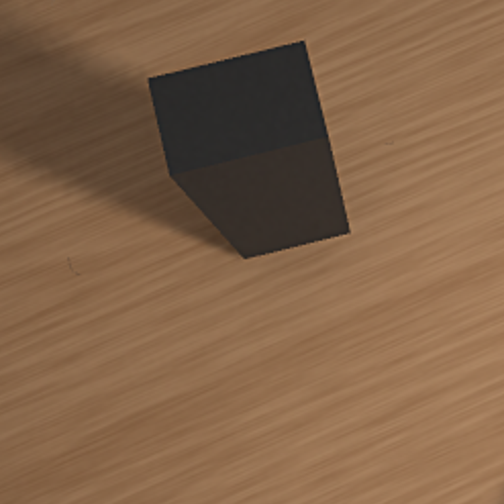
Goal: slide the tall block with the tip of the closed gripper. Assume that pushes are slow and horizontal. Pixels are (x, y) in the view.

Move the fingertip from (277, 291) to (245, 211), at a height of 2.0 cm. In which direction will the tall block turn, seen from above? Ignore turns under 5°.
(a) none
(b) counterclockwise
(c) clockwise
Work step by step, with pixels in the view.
In the view, it goes mostly up.
The center of mass is at (268, 170). Projected to the push's height, it's at (281, 196).
The push's line passes left of the center of mass.
Pushing up, left of the center of mass, turns it clockwise.
Answer: c
